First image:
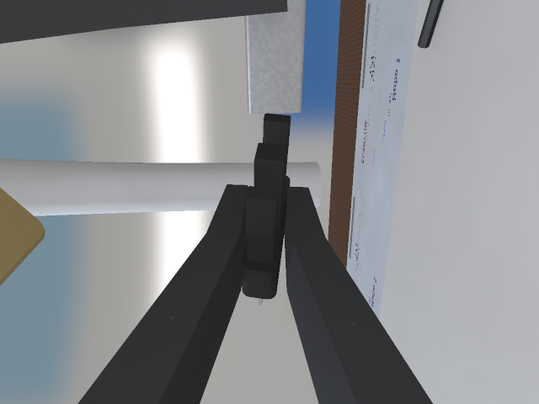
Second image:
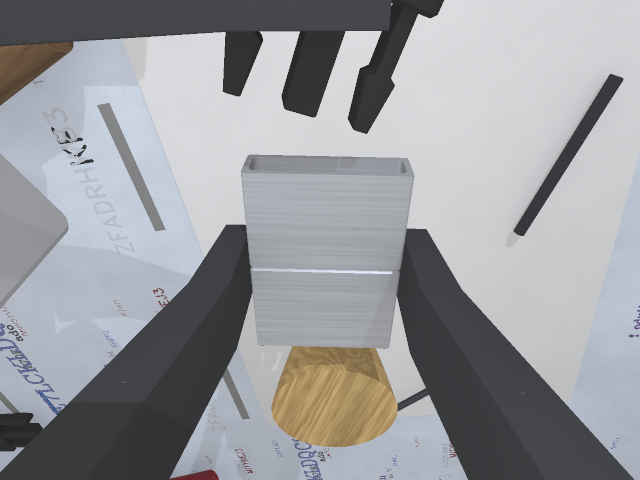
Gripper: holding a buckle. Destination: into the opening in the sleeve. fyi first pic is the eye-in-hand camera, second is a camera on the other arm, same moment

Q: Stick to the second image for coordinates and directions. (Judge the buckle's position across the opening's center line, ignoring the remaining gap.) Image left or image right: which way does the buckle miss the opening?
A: Image left
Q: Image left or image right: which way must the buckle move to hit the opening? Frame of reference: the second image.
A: Image right
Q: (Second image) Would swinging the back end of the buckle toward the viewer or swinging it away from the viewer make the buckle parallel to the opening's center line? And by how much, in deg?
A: 1° away
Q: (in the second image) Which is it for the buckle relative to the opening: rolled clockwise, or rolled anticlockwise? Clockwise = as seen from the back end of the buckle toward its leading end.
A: Anticlockwise
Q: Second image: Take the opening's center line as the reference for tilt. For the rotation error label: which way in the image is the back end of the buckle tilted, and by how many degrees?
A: Right, 18°
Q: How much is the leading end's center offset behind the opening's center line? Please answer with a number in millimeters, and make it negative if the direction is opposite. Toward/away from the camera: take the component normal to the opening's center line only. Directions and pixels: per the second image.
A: 0.2
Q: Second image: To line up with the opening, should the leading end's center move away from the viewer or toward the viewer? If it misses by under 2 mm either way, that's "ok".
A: ok
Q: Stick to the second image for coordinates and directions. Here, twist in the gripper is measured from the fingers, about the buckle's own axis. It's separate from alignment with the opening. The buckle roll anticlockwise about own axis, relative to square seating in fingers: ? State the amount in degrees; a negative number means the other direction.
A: 6
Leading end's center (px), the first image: [270, 151]
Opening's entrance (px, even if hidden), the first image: [269, 91]
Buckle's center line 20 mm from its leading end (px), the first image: [268, 204]
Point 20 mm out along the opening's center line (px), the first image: [269, 165]
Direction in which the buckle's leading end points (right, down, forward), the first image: [0.03, -0.67, -0.75]
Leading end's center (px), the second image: [297, 108]
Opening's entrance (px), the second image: [327, 164]
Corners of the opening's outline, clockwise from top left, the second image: [253, 156], [402, 160], [407, 173], [247, 170]
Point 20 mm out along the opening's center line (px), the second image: [329, 76]
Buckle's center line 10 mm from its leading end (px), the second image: [312, 62]
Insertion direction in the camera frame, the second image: [-0.01, 0.83, 0.55]
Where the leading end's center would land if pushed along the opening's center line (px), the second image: [298, 164]
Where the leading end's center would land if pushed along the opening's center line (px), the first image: [270, 97]
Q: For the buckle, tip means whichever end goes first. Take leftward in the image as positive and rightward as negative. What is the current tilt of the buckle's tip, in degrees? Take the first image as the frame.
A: -2°
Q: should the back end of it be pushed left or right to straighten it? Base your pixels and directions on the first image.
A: right
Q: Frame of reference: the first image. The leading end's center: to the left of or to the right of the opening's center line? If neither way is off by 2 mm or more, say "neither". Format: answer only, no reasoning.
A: neither
